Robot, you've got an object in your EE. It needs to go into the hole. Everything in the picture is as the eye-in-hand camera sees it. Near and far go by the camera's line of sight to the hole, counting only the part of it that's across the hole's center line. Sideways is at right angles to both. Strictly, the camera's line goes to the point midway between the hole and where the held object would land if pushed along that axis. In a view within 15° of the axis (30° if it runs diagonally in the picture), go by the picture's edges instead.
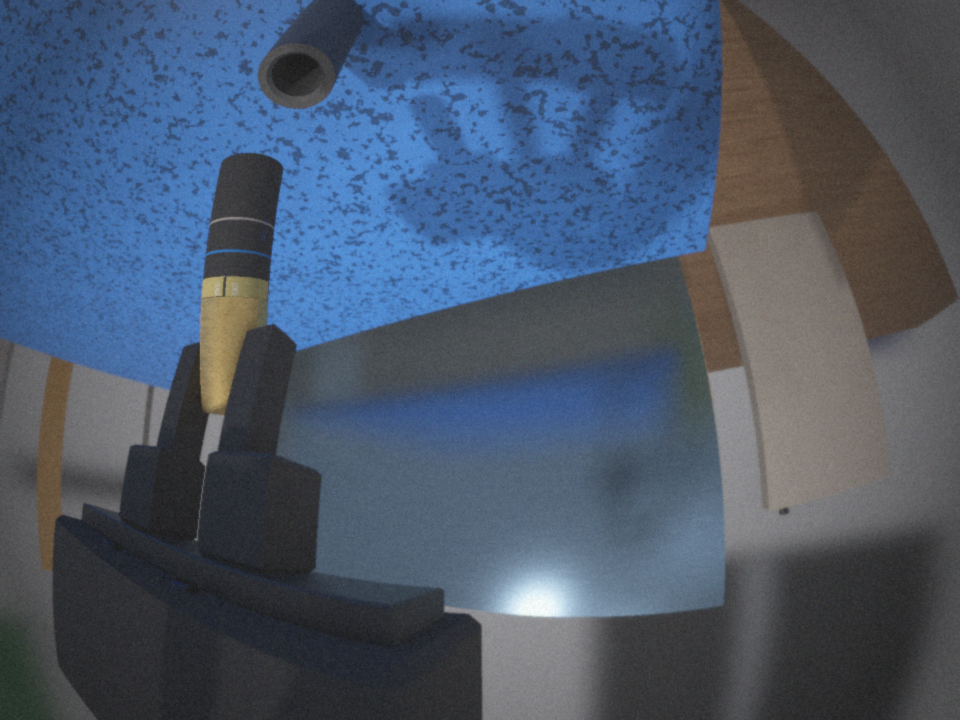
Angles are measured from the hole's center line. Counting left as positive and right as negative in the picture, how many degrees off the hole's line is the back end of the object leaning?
-11°
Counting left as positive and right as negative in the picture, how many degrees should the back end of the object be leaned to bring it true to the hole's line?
11°
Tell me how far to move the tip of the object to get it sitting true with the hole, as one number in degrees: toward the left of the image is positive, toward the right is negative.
-11°
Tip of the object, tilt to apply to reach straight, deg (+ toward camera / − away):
-17°
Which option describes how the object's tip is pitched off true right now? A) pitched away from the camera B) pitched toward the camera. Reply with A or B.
B
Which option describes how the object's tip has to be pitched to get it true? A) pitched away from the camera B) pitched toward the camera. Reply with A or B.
A
